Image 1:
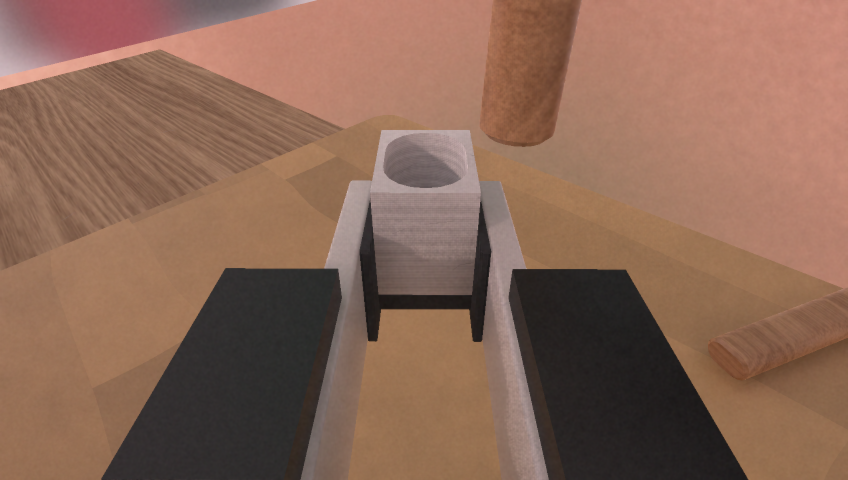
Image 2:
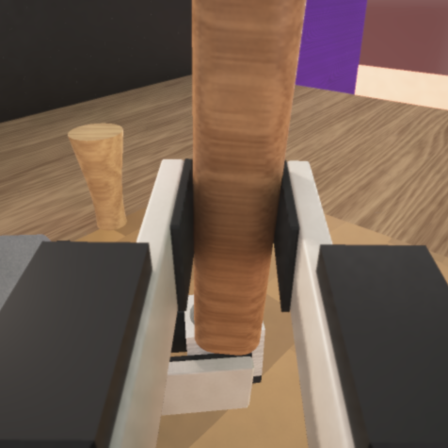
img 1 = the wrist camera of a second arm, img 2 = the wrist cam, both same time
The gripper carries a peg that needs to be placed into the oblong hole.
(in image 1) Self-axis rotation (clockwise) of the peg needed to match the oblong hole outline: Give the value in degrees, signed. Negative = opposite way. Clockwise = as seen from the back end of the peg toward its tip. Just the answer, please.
-12

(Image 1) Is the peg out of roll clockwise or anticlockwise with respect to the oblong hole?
clockwise

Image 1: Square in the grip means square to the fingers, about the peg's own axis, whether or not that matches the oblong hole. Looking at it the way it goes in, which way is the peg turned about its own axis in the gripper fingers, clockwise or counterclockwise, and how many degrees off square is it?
4° clockwise
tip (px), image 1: (516, 127)
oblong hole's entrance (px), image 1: (425, 157)
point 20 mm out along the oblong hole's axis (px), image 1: (425, 38)
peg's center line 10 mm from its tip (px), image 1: (525, 66)
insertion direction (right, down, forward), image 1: [0.00, 0.79, 0.61]
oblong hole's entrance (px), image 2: (222, 312)
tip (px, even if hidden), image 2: (227, 338)
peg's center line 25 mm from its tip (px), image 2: (231, 272)
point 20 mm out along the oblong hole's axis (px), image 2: (222, 263)
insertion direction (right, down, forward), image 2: [-0.01, 0.82, 0.57]
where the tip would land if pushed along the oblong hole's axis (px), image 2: (227, 352)
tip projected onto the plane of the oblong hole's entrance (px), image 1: (512, 159)

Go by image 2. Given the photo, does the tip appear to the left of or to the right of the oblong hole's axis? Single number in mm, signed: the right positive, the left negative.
1.2

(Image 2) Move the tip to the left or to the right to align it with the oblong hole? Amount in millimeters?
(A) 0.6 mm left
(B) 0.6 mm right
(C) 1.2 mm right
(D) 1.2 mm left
D

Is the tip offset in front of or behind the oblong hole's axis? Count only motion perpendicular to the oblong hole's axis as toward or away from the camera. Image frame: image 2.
in front

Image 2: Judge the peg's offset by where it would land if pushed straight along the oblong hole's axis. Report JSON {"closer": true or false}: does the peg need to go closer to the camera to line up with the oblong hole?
{"closer": false}
